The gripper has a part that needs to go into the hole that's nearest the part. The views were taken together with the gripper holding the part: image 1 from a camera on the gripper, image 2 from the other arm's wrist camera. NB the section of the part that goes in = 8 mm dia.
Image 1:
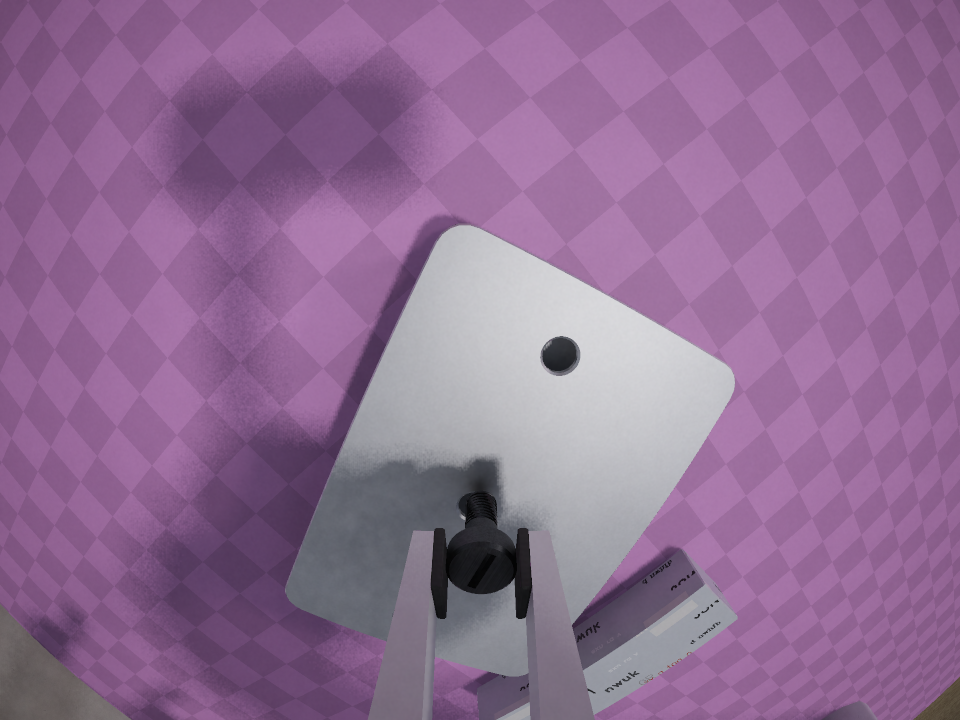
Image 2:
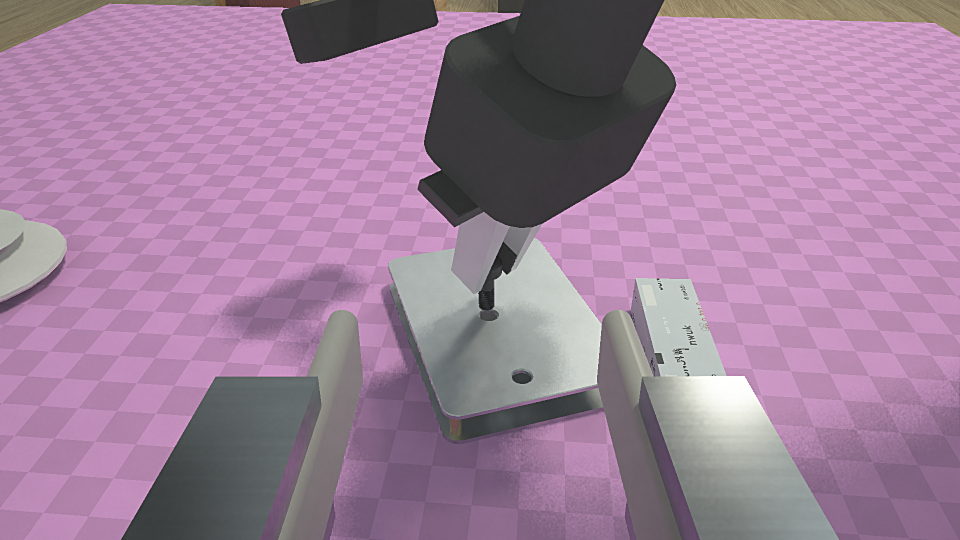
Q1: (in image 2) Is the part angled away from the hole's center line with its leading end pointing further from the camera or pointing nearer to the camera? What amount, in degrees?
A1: Further, 3°
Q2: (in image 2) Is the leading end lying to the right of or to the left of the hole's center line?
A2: Left
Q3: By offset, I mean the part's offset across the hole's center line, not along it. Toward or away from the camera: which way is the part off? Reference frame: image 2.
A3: Away from the camera
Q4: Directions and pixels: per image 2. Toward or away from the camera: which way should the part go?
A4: Toward the camera
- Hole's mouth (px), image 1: (474, 507)
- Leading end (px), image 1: (481, 502)
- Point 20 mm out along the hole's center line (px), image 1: (478, 553)
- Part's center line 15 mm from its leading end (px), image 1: (481, 537)
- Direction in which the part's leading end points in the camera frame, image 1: [0.00, -0.30, 0.96]
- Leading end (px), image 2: (486, 305)
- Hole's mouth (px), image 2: (488, 314)
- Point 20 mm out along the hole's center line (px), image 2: (489, 280)
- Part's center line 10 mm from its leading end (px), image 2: (486, 289)
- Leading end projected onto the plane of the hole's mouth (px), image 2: (486, 310)
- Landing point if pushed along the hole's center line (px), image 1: (480, 496)
